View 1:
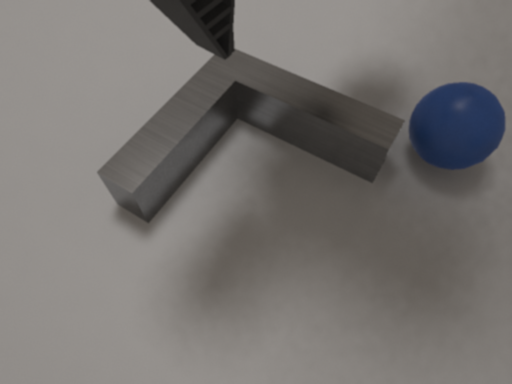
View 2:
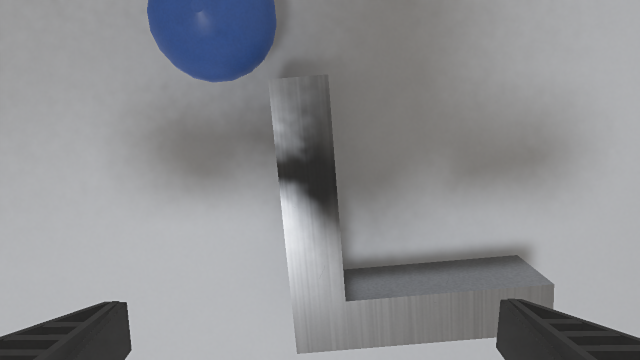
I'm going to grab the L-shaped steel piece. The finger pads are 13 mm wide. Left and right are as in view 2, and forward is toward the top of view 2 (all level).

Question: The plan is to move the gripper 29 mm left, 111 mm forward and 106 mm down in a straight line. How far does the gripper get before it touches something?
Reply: About 123 mm
